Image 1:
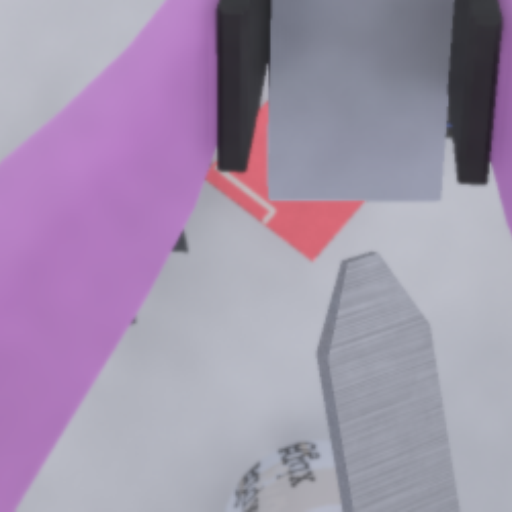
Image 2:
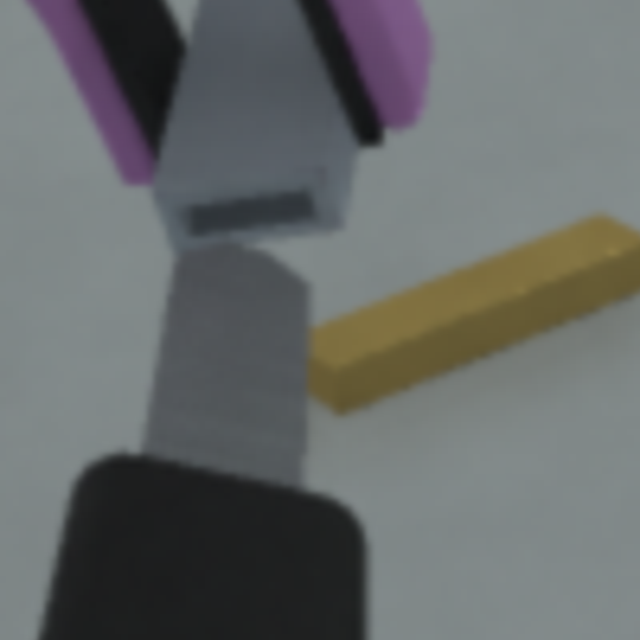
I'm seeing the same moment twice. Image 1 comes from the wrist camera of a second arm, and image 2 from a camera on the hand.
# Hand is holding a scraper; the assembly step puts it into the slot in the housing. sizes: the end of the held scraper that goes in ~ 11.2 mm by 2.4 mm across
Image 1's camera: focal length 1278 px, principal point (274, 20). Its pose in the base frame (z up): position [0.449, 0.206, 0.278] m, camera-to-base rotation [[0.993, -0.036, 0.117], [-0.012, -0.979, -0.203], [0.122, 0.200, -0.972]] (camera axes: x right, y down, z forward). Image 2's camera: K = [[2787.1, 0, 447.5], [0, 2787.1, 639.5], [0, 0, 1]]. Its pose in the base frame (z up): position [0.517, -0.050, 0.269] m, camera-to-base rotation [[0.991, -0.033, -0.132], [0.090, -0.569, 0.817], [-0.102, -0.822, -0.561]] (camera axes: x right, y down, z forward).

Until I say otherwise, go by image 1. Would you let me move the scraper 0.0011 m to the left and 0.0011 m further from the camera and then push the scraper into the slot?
No. Swing the scraper's tail end 11.7° to the left and 16.6° further from the camera, pivoting on its tip. Roll it 26.7° anticlockwise, as seen from its tail end. Then make that move, and slide it straight in.
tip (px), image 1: (360, 256)
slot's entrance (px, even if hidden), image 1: (351, 184)
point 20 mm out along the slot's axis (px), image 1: (344, 362)
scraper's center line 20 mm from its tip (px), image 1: (393, 459)
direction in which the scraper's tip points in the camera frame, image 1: [-0.16, -0.98, -0.08]
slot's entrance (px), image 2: (247, 213)
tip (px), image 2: (243, 251)
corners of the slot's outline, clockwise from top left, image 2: (175, 208), (309, 189), (319, 219), (185, 238)
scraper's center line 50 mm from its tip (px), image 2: (220, 483)
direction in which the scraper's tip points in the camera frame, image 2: [-0.03, -0.44, 0.90]
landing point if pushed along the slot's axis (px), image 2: (254, 201)
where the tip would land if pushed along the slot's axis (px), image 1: (363, 191)
